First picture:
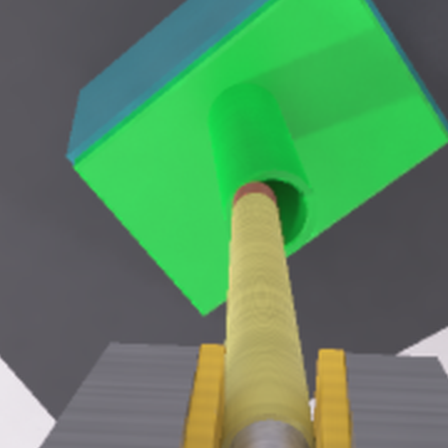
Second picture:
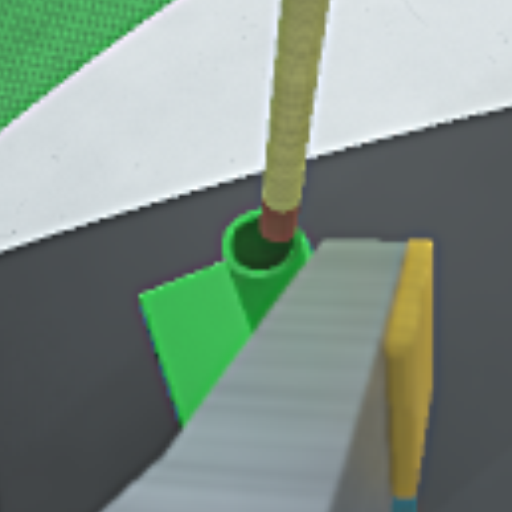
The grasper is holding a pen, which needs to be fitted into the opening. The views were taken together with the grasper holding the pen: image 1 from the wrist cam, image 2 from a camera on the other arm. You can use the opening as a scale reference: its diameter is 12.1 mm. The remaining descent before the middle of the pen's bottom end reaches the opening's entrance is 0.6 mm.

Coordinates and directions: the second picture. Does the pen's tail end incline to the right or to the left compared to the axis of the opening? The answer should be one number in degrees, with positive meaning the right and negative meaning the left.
11
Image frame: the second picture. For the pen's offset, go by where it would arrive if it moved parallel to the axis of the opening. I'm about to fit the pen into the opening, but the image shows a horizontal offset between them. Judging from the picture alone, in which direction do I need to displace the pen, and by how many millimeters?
Left, 3.7 mm.
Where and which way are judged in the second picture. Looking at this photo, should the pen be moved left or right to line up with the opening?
It should be moved left.
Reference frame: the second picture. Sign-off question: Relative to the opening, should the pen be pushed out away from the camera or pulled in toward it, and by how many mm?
In toward the camera, 1.2 mm
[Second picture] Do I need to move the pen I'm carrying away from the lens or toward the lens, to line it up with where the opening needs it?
I need to move it toward the lens.
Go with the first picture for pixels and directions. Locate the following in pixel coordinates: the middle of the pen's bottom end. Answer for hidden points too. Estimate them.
[254, 202]
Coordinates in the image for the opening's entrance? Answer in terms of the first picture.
[271, 215]
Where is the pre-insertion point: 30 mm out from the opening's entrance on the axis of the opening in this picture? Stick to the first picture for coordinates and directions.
[293, 294]
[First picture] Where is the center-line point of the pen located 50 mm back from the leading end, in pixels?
[258, 280]
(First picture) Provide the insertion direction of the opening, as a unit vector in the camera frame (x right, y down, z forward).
[-0.05, -0.56, 0.82]
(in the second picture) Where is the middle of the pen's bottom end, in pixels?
[278, 230]
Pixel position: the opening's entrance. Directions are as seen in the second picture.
[261, 242]
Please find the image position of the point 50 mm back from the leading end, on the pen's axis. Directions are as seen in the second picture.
[299, 43]
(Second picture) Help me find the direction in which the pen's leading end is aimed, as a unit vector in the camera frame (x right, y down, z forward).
[-0.21, 0.47, 0.86]
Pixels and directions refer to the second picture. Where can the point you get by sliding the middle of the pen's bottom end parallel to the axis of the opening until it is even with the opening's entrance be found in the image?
[278, 232]
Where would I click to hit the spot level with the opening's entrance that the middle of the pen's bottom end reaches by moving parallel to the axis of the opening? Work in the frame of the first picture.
[253, 201]
